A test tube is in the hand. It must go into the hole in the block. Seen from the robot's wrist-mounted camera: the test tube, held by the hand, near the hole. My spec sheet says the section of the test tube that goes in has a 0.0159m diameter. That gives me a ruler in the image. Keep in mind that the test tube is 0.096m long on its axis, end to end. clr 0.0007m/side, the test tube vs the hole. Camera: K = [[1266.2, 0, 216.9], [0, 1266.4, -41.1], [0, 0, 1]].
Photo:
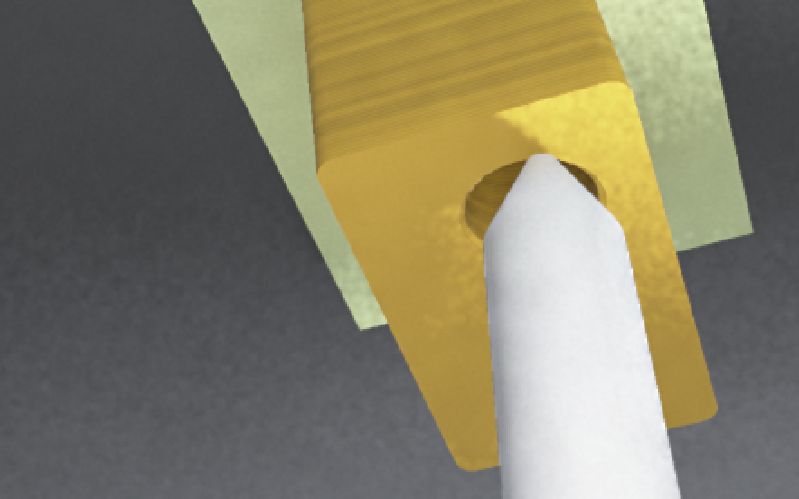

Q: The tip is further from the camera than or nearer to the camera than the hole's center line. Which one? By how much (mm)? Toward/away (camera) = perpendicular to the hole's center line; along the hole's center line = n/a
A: 9.8 mm nearer

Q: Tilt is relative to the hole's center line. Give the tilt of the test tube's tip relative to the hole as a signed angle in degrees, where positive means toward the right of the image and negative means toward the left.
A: +5°

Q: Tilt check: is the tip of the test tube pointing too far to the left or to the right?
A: right

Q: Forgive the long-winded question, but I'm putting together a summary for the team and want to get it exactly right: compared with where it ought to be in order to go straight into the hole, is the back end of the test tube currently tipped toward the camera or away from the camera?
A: Toward

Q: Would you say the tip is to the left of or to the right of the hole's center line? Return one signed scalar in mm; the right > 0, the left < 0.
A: 2.6

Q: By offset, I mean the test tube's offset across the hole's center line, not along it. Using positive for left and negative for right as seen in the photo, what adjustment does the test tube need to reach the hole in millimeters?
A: +2.6 mm
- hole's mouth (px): (532, 210)
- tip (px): (542, 165)
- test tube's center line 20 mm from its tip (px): (559, 284)
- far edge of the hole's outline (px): (545, 253)
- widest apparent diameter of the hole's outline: 136 px
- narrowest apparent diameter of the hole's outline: 91 px
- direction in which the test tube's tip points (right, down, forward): [0.12, -0.52, 0.85]
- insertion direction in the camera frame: [0.00, -0.58, 0.81]
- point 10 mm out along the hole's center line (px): (549, 271)
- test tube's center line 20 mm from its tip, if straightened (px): (579, 294)
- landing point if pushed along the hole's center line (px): (538, 154)
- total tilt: 8°
